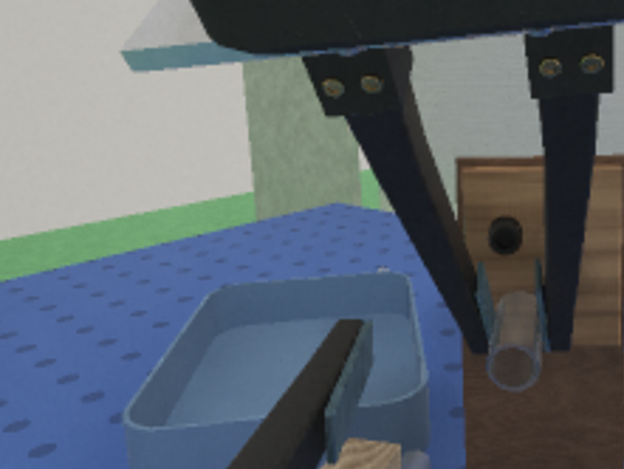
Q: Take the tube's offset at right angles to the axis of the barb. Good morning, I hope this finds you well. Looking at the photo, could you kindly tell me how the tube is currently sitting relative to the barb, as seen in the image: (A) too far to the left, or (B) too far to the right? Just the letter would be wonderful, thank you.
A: B
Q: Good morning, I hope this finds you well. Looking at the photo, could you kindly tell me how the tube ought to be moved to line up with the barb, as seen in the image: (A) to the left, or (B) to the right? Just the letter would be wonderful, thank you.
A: A
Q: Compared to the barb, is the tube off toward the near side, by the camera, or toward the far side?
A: Toward the far side, 22.0 mm.
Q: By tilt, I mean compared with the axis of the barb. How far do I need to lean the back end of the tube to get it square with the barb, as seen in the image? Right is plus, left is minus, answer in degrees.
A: 3.3°
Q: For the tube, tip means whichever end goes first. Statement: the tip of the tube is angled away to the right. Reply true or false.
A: true
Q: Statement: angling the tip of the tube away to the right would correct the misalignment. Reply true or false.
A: false
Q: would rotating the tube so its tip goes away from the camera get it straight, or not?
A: yes
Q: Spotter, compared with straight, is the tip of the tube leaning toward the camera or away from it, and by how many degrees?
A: Toward the camera, 5.2°
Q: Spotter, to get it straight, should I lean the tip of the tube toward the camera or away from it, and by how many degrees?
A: Away from the camera, 5.2°
